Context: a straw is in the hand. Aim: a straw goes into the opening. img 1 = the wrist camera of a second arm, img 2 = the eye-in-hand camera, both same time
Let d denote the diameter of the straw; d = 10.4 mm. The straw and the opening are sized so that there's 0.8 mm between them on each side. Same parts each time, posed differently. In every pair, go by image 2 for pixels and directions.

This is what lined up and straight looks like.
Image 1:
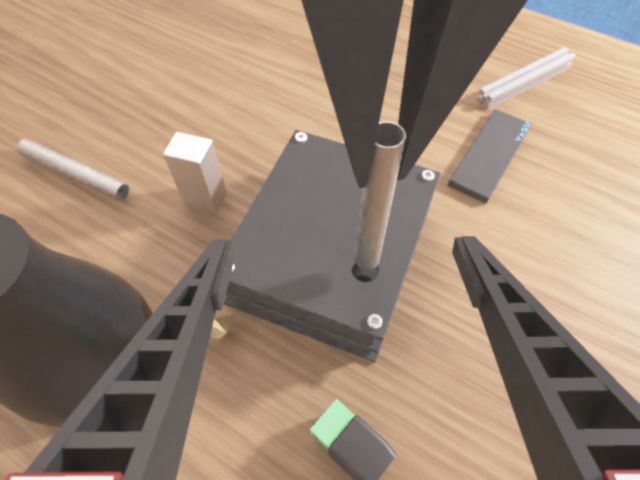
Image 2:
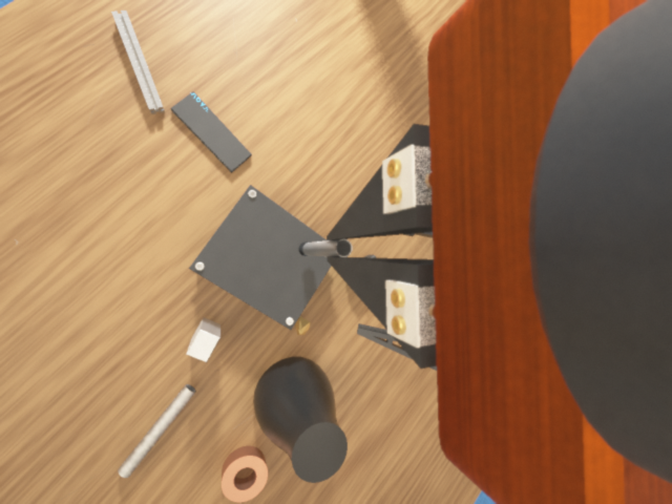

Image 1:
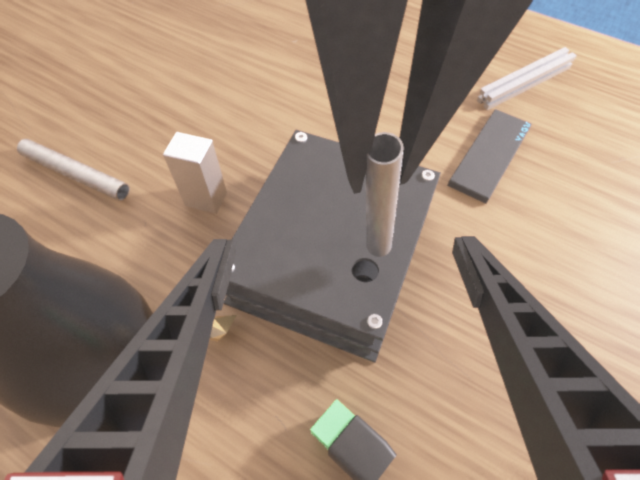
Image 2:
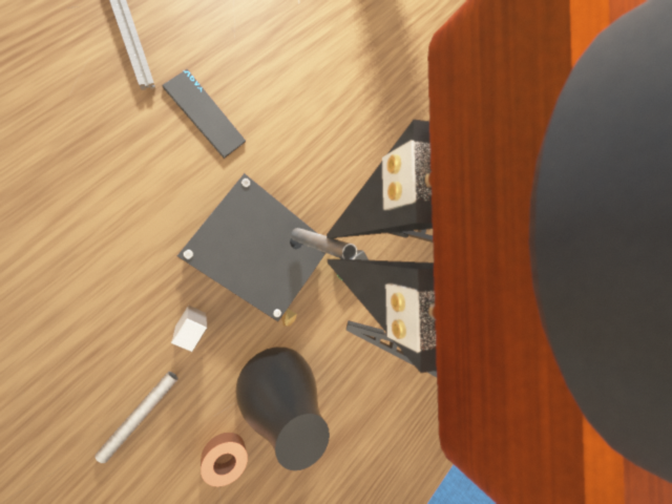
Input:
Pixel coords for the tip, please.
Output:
(297, 234)

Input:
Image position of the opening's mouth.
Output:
(296, 242)
